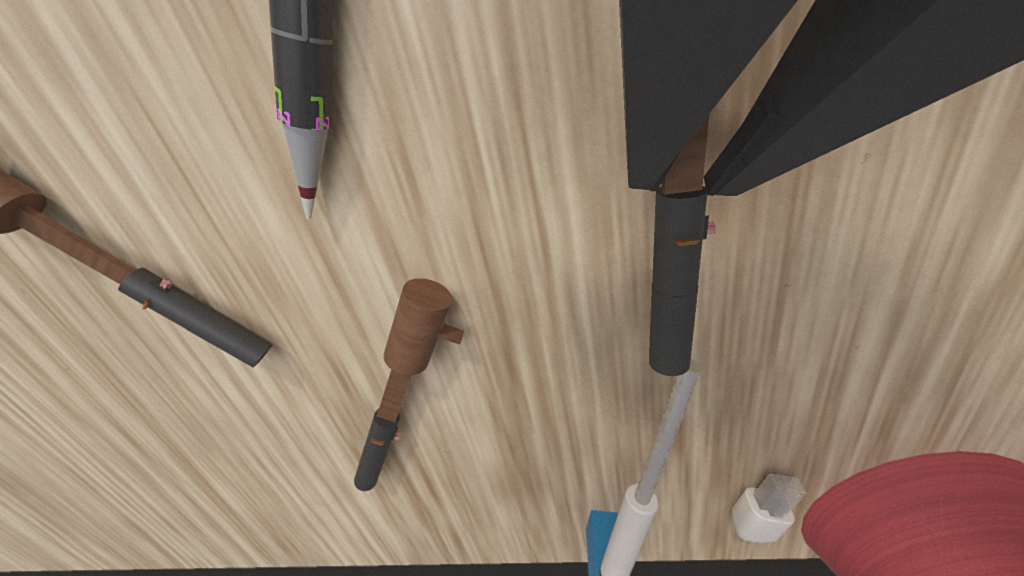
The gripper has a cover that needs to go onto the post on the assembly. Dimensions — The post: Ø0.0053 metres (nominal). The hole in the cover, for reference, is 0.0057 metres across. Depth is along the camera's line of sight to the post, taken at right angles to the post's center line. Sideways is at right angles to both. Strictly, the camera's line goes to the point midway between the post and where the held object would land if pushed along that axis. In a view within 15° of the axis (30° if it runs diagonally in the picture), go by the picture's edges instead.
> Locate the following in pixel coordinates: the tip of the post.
(691, 365)
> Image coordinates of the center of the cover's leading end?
(669, 363)
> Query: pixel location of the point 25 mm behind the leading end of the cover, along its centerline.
(675, 279)
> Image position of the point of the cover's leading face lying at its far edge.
(673, 351)
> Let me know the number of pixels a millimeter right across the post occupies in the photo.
4.2
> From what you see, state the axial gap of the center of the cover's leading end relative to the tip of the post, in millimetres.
3
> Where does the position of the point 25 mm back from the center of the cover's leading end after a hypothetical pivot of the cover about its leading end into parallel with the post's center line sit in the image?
(697, 279)
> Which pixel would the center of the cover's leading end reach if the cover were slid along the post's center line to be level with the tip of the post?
(666, 371)
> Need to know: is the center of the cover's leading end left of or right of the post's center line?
Left
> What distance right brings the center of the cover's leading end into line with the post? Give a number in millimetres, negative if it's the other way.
5
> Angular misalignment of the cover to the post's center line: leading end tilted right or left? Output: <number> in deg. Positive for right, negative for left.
10.1
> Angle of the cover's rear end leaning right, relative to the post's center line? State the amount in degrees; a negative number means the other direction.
-10.1
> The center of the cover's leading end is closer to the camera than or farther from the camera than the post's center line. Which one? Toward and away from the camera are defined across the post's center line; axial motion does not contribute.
Closer
